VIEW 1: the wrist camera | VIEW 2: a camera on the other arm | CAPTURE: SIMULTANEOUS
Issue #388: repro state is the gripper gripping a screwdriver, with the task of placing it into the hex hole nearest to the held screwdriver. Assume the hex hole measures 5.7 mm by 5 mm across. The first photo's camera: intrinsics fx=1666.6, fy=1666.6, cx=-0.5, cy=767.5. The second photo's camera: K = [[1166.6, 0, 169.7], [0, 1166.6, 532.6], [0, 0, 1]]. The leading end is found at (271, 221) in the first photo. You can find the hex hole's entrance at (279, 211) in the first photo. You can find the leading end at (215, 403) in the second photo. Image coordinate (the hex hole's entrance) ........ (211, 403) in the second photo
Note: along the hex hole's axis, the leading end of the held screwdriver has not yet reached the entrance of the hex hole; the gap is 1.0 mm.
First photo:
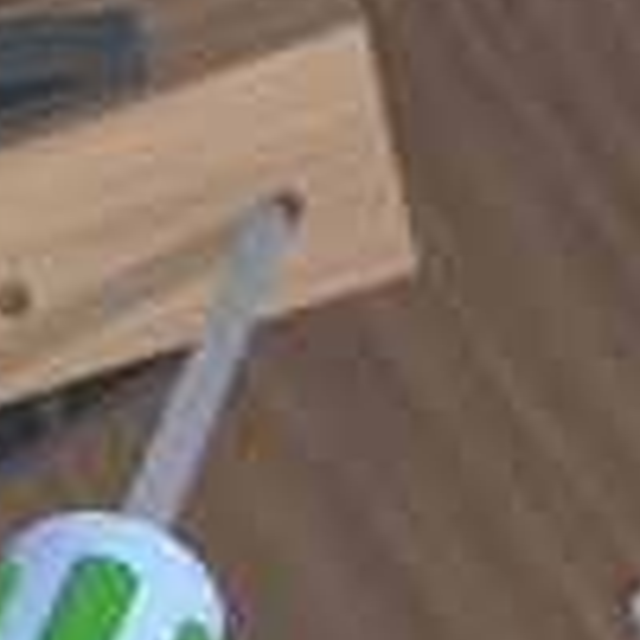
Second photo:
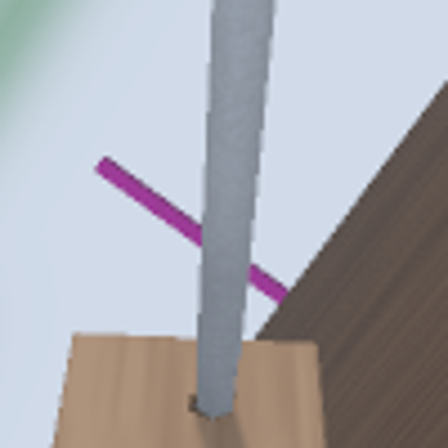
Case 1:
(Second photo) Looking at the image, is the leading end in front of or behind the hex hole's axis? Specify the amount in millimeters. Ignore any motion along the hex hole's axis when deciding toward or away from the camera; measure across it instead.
1.3 mm in front

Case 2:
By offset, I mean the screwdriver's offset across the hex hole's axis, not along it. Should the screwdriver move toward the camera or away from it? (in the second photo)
away

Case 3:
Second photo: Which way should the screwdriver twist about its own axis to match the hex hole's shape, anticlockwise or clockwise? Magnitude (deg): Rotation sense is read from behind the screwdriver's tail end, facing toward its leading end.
Unclear from this view: somewhere between 26° clockwise and 10° anticlockwise. A closer look or another angle would help.

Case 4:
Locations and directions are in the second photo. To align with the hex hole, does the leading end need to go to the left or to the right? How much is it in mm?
0.4 mm left

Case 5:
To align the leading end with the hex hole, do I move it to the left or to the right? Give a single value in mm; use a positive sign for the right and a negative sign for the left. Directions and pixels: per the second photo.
-0.4

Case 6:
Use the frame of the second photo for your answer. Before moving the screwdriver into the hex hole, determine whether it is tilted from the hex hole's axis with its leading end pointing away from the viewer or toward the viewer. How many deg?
18° away

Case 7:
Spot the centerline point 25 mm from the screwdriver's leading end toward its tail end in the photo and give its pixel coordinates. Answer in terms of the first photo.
(225, 331)

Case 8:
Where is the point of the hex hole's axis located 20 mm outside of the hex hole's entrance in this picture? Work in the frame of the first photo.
(296, 285)

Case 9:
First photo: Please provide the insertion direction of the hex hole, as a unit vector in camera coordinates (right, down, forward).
[0.03, -0.67, 0.74]

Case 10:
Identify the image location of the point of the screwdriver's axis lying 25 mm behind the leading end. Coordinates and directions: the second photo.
(225, 260)

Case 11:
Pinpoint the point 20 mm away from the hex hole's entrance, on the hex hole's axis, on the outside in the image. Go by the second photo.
(220, 258)

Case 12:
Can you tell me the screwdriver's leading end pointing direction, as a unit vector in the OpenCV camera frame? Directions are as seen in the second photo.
[-0.01, 0.49, 0.87]

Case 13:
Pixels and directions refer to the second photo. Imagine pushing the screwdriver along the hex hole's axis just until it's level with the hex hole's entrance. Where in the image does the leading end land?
(214, 410)

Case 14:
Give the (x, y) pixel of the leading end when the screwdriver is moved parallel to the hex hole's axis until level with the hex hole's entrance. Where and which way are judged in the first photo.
(270, 217)
